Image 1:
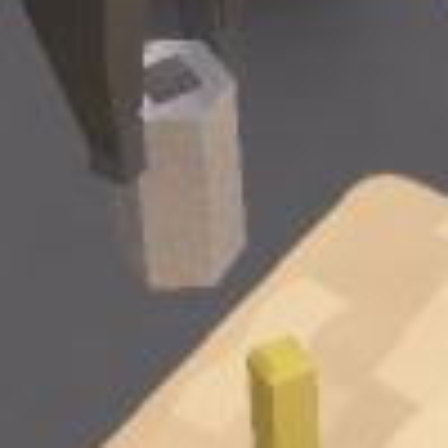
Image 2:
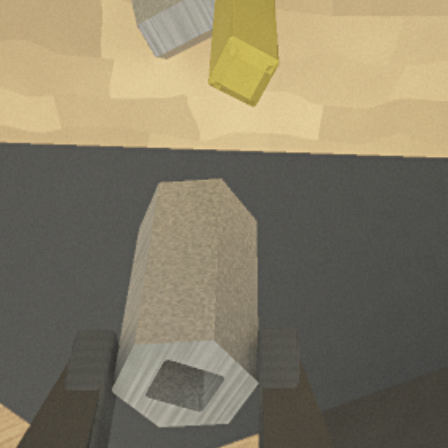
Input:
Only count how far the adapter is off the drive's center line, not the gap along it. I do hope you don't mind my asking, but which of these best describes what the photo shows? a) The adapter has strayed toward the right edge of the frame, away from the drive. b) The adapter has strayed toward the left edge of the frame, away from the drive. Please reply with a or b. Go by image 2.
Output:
b
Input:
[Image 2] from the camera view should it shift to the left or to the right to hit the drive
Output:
to the right
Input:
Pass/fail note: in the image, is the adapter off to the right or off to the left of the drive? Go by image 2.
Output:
Off to the left
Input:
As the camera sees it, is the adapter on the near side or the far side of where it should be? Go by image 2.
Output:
the far side
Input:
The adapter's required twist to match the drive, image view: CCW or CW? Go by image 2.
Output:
CW
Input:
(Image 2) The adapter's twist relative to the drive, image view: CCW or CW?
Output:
CCW
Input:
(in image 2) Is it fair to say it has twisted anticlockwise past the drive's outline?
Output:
Yes
